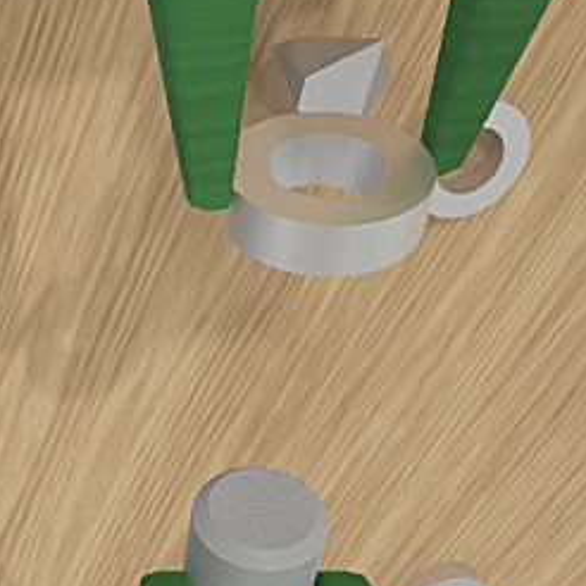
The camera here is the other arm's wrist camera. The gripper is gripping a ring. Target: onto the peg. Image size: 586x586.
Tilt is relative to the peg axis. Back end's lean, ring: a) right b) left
b
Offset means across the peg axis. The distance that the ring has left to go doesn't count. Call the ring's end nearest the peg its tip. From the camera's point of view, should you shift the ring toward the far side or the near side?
The near side
